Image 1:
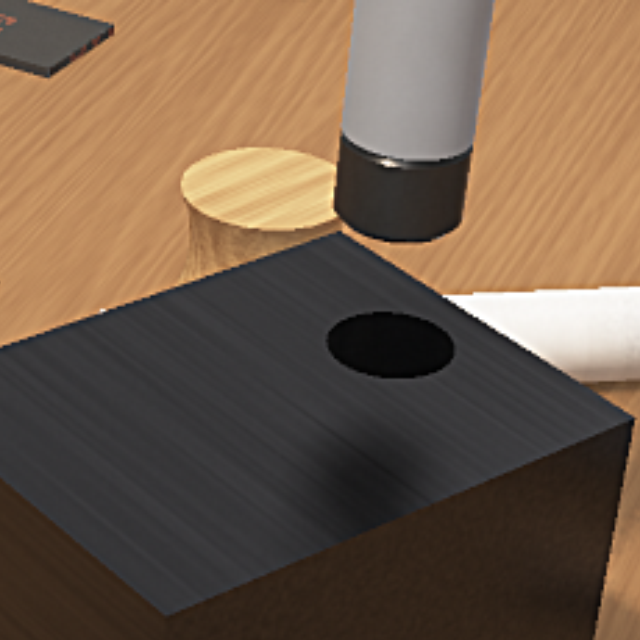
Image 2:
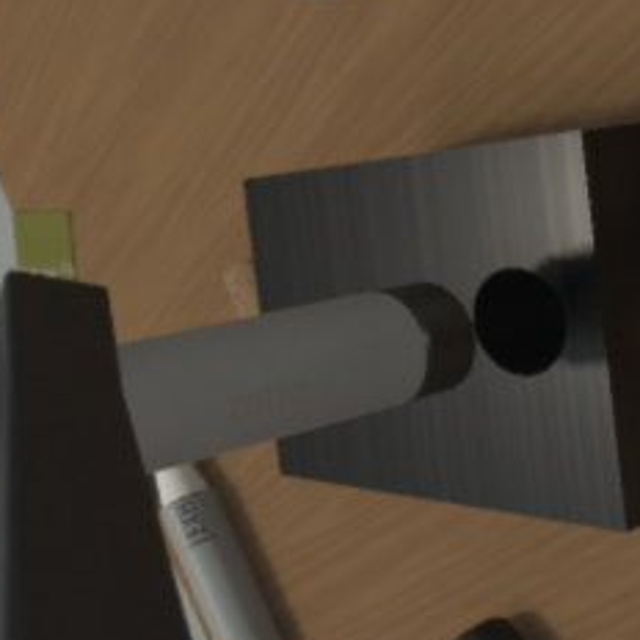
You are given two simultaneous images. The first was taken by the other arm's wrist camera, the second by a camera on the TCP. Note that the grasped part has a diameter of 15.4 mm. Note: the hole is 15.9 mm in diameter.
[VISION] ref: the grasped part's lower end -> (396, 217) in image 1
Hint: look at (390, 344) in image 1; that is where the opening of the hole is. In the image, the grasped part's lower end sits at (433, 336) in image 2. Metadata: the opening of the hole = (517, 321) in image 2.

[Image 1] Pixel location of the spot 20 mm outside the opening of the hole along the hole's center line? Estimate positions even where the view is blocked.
(406, 194)

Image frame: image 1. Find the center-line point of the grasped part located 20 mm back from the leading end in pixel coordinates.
(417, 53)

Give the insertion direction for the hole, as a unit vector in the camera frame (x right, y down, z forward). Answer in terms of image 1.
[-0.04, 0.75, 0.66]

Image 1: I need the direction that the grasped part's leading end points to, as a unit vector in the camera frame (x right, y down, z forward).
[-0.07, 0.77, 0.64]

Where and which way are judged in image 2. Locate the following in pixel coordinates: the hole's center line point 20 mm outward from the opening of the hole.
(420, 345)

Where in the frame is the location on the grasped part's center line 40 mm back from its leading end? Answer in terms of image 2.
(213, 389)

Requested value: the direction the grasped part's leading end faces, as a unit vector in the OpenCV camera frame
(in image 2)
[0.84, -0.14, 0.52]

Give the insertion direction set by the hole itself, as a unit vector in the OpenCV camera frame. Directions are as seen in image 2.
[0.86, -0.14, 0.49]

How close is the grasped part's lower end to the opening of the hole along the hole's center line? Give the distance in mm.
16.9 mm

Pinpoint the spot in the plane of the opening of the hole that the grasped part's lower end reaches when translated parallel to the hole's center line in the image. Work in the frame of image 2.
(514, 316)

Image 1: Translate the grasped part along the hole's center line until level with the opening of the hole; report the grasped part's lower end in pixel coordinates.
(383, 343)

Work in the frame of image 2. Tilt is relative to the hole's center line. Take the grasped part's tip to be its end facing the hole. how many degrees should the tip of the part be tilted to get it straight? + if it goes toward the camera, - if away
+2°

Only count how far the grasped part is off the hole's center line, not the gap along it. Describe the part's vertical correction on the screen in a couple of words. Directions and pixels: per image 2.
Move it down

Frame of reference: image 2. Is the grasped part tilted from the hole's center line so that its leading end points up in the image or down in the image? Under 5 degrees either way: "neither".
neither
